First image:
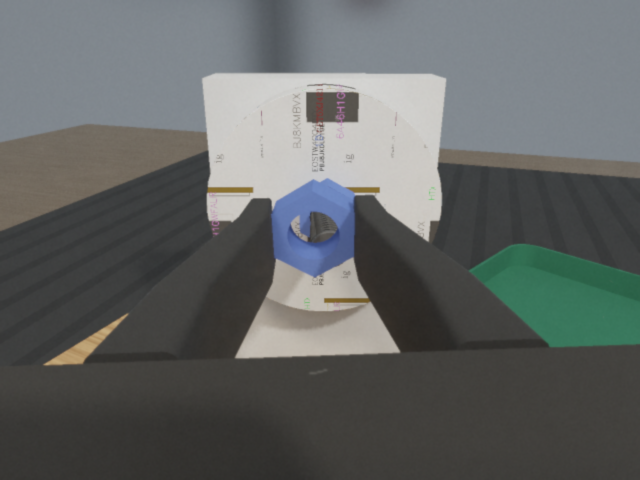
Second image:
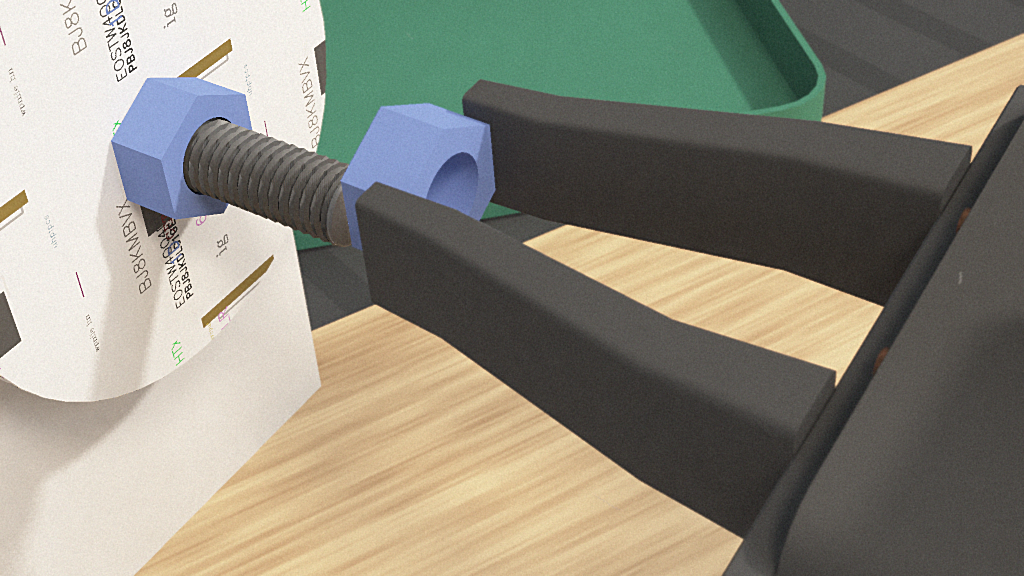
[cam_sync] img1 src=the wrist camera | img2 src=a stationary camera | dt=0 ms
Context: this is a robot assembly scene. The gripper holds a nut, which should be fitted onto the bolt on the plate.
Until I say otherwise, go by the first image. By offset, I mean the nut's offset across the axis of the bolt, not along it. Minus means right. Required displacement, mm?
-5.1 mm

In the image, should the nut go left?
No

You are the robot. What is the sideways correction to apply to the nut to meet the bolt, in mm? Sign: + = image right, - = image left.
+5.1 mm

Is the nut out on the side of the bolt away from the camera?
No
